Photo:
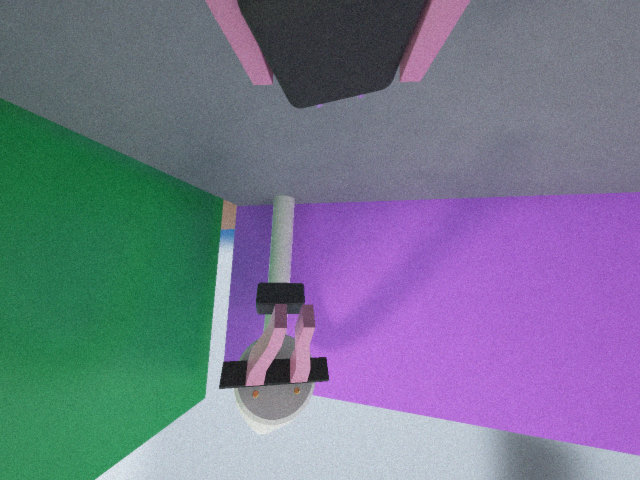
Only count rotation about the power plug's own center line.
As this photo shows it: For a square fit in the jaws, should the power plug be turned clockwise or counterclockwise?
clockwise

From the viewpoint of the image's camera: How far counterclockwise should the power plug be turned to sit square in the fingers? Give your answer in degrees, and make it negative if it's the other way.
-10.2

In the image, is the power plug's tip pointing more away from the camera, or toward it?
away
